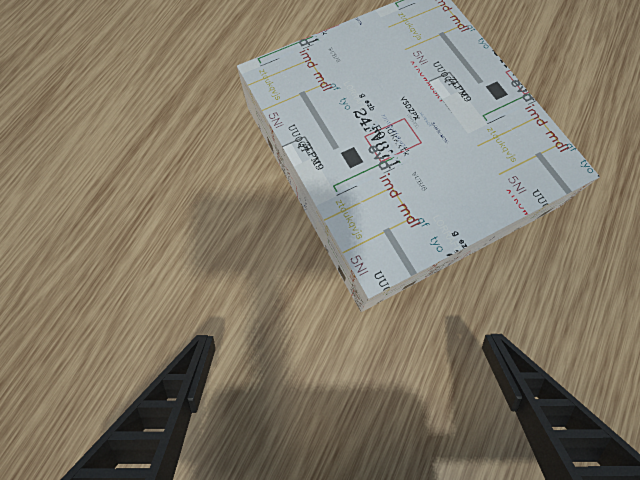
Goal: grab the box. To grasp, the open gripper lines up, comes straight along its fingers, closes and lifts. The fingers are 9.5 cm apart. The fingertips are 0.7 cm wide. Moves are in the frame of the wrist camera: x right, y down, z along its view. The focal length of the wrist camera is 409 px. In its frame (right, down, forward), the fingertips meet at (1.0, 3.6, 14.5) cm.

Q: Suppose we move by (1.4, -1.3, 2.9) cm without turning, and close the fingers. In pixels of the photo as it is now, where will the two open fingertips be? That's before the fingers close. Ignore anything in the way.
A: (264, 294) and (487, 293)

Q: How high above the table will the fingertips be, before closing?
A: 0.9 cm

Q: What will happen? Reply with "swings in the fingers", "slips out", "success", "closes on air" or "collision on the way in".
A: slips out
